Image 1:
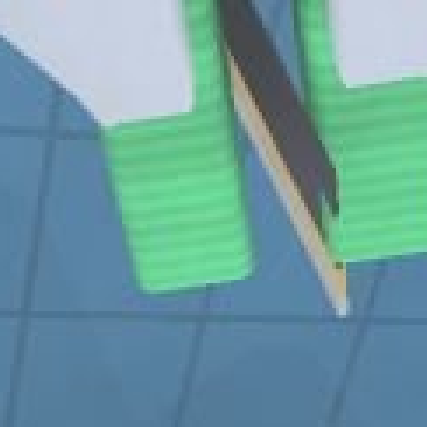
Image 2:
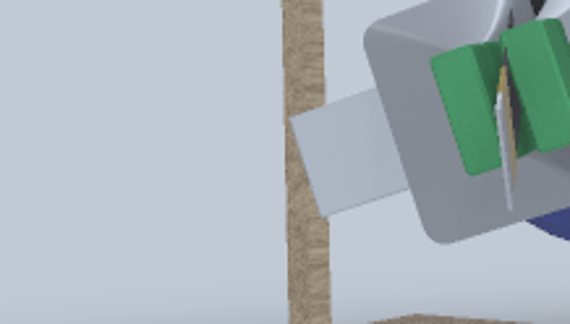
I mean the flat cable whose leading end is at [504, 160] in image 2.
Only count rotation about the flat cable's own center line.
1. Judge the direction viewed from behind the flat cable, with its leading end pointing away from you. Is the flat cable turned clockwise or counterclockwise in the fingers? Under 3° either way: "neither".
Counterclockwise
